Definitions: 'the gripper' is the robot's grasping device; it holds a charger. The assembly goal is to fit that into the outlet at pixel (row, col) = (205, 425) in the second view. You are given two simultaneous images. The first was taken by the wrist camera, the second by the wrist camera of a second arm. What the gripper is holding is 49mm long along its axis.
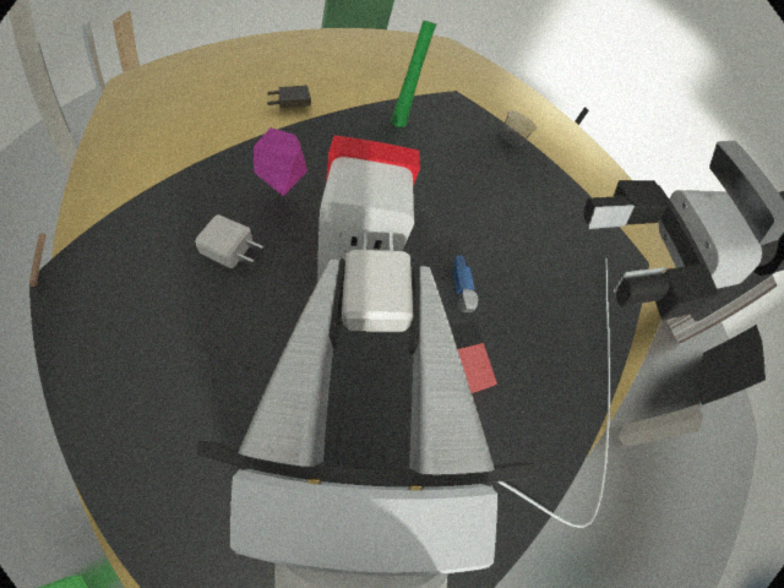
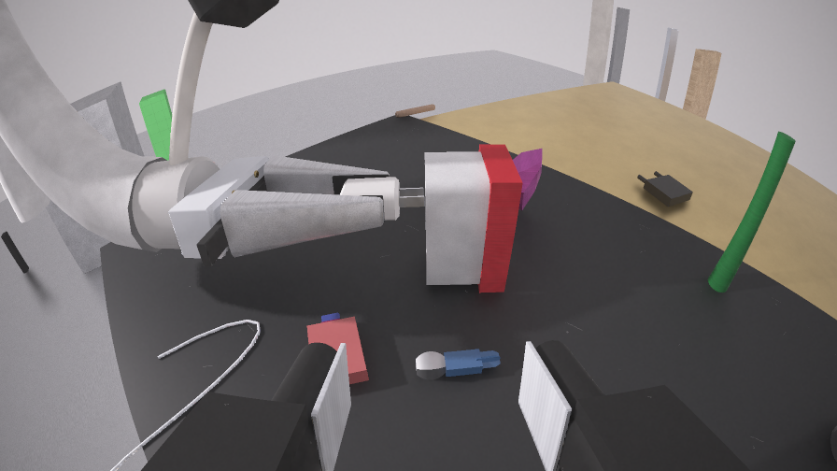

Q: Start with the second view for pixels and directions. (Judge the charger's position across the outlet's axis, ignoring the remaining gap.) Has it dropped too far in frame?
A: No
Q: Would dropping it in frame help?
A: Yes
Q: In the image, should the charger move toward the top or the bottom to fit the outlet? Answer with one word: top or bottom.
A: bottom
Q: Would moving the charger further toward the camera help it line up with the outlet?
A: No
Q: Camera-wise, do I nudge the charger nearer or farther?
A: farther
